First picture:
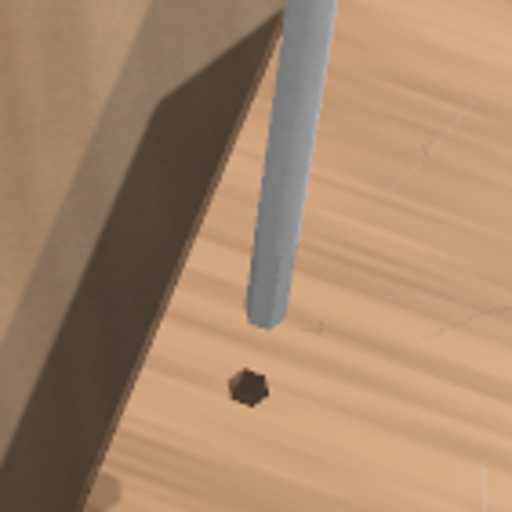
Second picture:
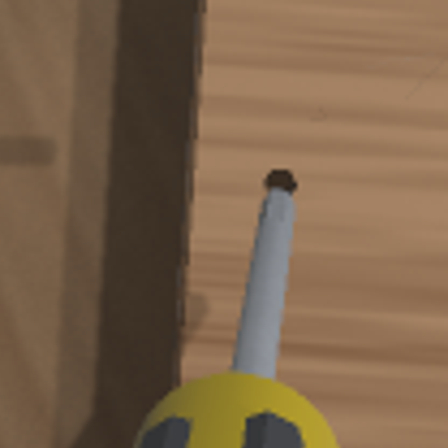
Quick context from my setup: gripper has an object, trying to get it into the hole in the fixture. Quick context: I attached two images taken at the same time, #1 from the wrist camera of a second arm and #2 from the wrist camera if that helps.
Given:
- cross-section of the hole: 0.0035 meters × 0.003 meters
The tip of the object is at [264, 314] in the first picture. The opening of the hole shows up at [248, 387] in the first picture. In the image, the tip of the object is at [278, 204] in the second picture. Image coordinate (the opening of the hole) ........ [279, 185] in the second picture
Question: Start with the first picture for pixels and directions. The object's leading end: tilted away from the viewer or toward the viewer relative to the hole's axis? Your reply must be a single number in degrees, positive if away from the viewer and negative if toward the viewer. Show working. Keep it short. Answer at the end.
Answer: If it were straight, the object would be seen about 31° from end-on
It's seen about 33° from end-on
Its tail end leans 33 - 31 = 2° away from the viewer, so its leading end points toward the viewer
=> -2
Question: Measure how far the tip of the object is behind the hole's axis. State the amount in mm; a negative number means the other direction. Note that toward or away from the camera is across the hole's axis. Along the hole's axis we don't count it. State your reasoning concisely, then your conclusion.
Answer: The first picture: leading end at [264, 314], hole at [248, 387]
The second picture: leading end at [278, 204], hole at [279, 185]
Let g be the gap along the axis, d the offset away from the first picture's camera, and s the offset to the right in the first picture
s ≈ -0.4 mm
In the first picture it looks 5.5 mm out along the axis: 0.5 g + 0.87 d = 5.5
In the second picture it looks 1.7 mm out along the axis: 0.3 g - 0.95 d + 0.11 s = 1.7
Solving: g = 9.2 mm, d = 1.1 mm
=> 1.1
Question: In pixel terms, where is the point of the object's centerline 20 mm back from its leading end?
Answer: [289, 152]
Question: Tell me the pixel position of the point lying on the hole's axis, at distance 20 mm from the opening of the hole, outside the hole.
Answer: [290, 251]
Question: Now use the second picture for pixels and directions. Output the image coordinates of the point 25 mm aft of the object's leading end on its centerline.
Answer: [264, 293]
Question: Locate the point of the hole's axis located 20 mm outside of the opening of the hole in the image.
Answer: [288, 255]
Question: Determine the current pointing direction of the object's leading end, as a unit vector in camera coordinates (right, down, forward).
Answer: [0.08, -0.13, 0.99]
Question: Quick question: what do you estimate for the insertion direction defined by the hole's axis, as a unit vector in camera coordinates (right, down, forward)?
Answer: [0.00, -0.16, 0.99]
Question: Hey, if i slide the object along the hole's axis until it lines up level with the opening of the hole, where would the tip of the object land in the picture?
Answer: [275, 174]
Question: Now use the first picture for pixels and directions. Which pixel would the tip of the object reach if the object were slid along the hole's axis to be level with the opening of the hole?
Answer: [246, 374]
